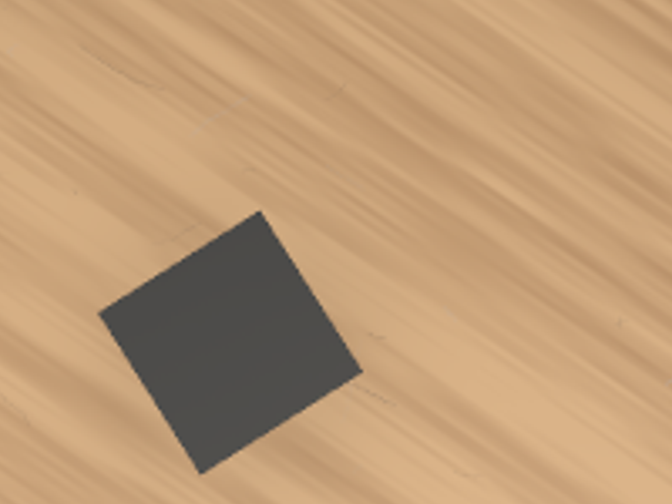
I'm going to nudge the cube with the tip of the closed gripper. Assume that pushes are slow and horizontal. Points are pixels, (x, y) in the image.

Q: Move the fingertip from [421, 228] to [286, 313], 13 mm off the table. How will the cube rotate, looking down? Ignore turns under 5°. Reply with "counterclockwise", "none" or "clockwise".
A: none
